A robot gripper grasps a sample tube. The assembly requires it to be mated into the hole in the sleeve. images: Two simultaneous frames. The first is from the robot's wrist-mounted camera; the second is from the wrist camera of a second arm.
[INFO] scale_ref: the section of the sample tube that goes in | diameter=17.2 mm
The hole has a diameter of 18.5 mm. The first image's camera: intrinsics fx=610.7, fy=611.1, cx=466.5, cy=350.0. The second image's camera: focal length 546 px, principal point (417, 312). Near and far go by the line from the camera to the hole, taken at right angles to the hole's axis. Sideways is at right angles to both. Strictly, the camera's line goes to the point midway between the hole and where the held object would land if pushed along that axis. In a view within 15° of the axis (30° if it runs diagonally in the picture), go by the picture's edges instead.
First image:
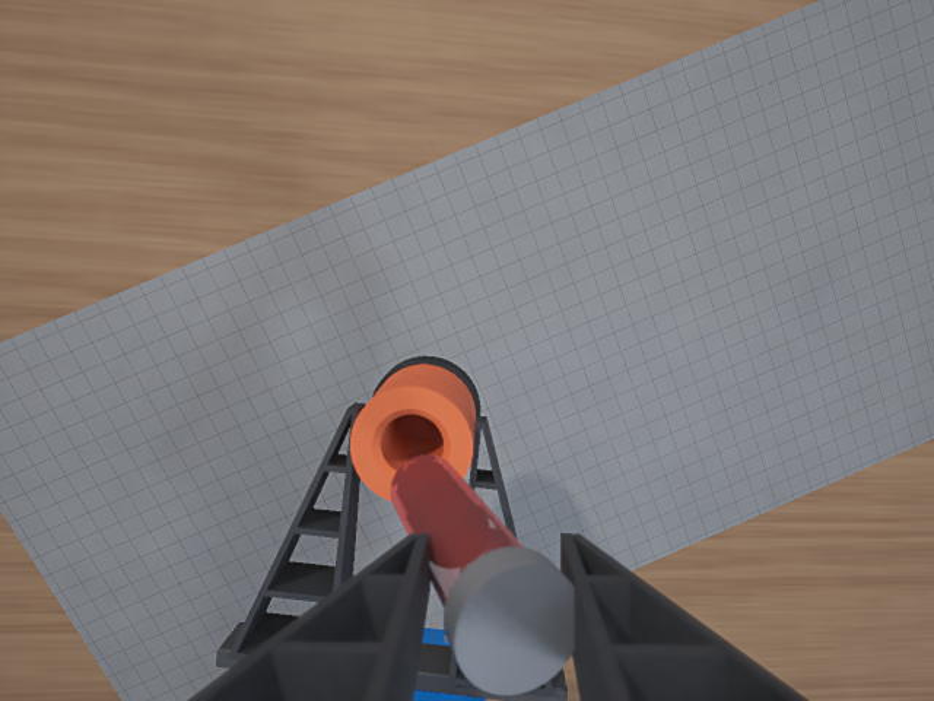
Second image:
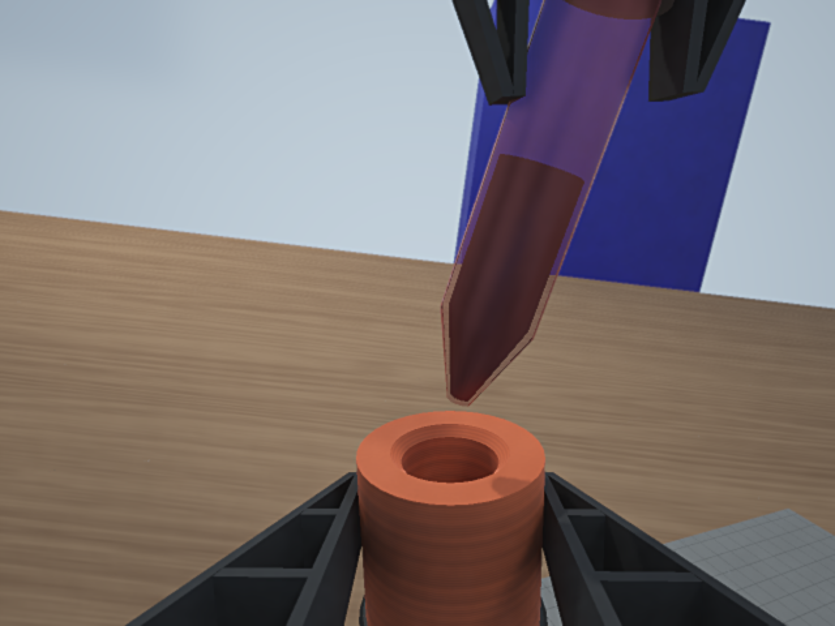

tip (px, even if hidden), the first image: (411, 468)
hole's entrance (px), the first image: (411, 447)
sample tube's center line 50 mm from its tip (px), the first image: (466, 550)
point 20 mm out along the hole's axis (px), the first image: (401, 472)
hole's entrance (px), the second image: (449, 450)
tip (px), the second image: (458, 400)
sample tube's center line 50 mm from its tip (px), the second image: (557, 123)
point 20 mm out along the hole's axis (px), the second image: (448, 349)
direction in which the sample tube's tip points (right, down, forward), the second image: [-0.31, 0.93, 0.20]
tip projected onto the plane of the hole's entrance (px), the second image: (458, 456)
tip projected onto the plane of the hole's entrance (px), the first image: (416, 455)
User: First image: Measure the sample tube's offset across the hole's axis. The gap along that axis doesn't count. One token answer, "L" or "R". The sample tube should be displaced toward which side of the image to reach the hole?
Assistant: L
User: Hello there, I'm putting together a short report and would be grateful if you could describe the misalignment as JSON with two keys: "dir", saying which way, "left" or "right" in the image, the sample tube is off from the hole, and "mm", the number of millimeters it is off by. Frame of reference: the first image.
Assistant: {"dir": "right", "mm": 2.2}
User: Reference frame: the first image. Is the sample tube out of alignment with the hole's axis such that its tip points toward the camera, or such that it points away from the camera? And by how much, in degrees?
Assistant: away, 8 deg
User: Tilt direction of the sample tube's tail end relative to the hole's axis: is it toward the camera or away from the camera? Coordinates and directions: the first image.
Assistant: toward
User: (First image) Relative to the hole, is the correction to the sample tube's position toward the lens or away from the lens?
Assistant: Toward the lens
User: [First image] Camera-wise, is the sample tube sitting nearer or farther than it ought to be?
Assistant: farther
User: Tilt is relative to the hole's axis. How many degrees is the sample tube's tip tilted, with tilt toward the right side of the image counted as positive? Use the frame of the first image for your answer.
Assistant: -18°
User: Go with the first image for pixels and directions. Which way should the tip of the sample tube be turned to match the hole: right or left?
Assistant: Right
